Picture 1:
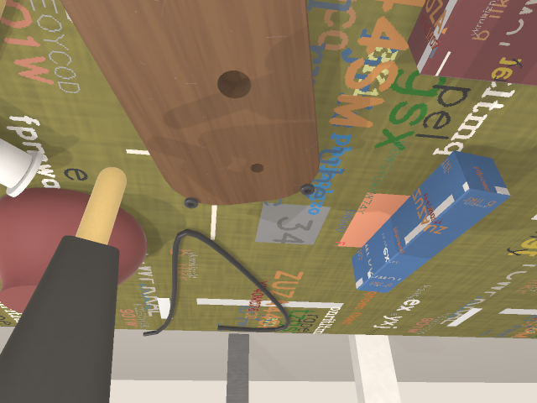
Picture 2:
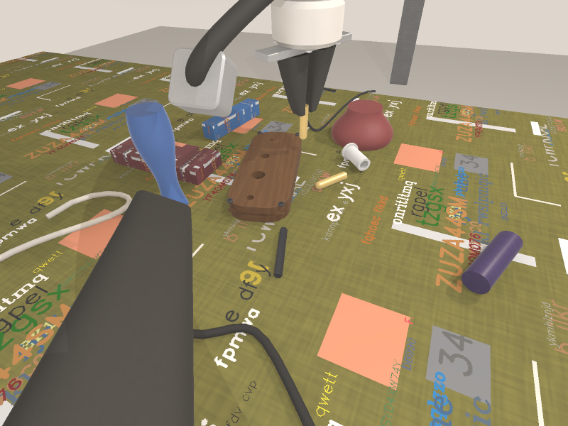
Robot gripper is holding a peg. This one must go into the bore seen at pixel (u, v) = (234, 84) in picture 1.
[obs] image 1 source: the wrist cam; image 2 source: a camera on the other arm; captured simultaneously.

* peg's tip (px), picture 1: (115, 170)
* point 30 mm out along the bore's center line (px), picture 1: (230, 164)
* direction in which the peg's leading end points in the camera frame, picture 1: [0.02, -0.79, 0.61]
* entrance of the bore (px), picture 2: (265, 155)
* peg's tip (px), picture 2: (302, 139)
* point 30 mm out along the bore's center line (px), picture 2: (263, 129)
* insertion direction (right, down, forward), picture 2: [0.03, 0.76, 0.65]
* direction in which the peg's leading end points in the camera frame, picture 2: [0.00, 0.74, 0.68]
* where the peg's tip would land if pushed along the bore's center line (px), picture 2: (302, 151)
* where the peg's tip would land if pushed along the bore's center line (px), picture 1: (125, 135)

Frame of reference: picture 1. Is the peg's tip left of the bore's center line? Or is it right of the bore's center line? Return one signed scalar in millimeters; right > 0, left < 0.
-28.8

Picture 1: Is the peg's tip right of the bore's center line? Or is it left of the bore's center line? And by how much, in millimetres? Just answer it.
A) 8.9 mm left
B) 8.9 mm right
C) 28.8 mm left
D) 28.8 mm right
C

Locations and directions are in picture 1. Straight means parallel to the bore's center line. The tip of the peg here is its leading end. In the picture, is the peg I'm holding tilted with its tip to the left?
No

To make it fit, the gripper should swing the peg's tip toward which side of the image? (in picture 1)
Left

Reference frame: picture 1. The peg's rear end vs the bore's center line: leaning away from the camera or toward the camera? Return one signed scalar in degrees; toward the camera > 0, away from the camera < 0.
1

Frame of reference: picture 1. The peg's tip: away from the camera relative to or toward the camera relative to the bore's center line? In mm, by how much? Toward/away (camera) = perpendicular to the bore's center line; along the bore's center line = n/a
away, 29.0 mm

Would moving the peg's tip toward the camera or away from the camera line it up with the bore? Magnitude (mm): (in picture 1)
toward, 29.0 mm
